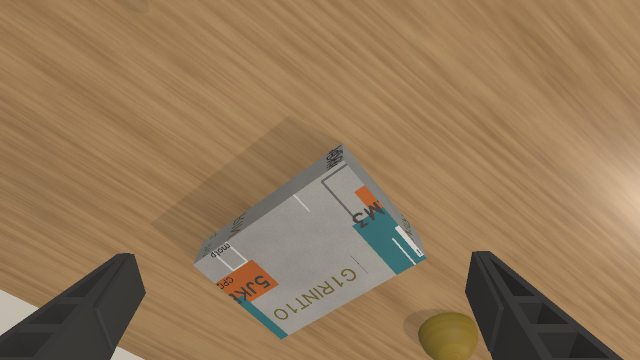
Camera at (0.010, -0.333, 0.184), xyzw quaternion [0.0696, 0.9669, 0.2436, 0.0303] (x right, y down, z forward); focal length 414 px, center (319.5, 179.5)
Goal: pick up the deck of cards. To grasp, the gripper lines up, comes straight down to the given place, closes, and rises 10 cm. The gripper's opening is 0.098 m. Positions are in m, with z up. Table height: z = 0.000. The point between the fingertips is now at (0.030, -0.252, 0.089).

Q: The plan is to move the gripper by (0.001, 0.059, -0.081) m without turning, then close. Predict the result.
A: A finger hits the deck of cards on the way in.

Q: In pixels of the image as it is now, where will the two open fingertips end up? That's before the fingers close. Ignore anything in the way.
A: (236, 255) and (419, 254)
